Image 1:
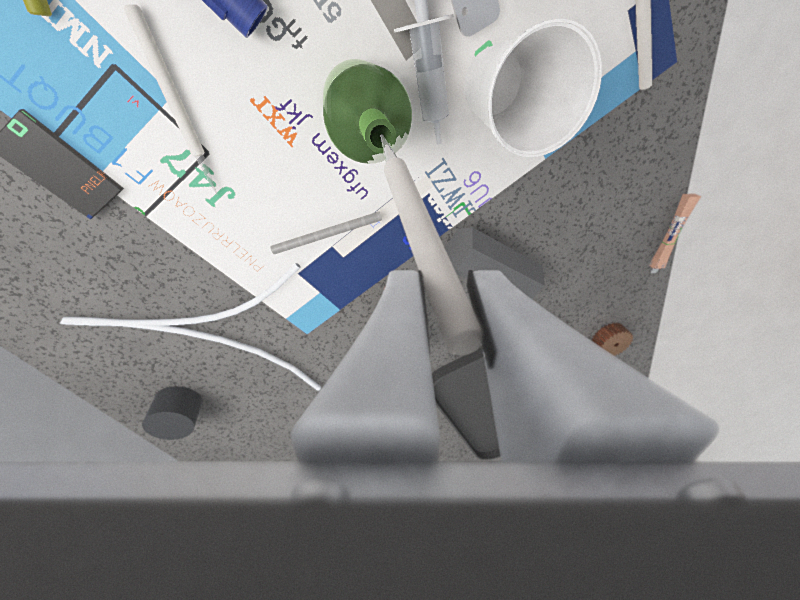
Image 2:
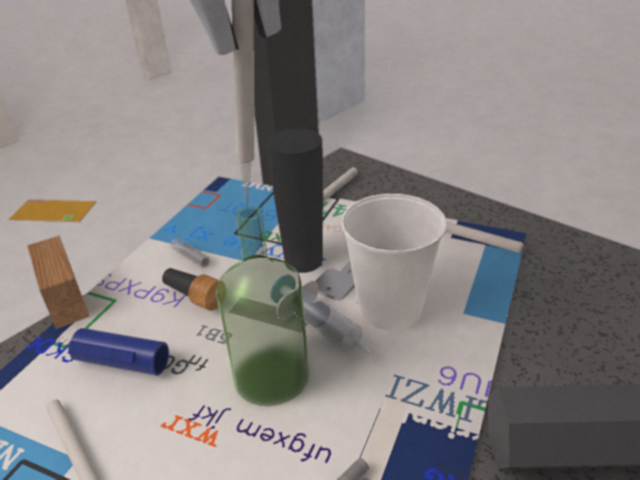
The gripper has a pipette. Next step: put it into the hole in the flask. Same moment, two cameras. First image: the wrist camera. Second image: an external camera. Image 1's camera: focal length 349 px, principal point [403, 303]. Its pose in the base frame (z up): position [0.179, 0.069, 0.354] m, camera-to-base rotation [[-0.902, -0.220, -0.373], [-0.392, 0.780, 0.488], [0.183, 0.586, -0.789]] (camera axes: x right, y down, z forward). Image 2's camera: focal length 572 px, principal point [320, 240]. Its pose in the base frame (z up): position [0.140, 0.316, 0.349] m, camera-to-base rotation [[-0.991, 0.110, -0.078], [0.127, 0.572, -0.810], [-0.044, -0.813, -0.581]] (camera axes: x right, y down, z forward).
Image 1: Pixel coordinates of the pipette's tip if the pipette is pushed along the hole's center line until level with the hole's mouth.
[380, 133]

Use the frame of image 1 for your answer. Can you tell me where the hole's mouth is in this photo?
[380, 136]

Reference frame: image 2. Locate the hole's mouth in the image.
[249, 213]

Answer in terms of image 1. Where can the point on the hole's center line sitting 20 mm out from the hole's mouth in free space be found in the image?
[388, 148]

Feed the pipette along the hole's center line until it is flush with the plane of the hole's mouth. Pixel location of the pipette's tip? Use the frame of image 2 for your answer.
[247, 212]

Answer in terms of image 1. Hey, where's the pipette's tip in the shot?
[381, 135]

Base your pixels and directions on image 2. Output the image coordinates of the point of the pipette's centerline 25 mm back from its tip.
[245, 160]

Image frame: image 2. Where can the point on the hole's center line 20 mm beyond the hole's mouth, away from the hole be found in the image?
[243, 175]

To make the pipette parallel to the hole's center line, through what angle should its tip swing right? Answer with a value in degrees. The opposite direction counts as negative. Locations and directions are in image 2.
5

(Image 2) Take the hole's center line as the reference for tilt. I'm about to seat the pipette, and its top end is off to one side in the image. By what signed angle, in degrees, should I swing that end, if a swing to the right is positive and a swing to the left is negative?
-5°

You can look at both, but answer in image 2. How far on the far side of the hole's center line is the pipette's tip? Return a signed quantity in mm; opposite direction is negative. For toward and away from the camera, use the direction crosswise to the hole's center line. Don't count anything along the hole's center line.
1.0

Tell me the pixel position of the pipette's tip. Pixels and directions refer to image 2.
[246, 204]

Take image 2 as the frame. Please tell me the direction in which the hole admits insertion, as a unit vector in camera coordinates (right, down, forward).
[0.04, 0.81, 0.58]

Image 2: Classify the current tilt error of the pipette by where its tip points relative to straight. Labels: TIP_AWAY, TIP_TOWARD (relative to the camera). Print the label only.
TIP_AWAY

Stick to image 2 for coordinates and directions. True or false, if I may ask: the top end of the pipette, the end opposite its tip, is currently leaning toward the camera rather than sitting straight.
True

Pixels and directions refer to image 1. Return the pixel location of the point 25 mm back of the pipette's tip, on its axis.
[394, 166]
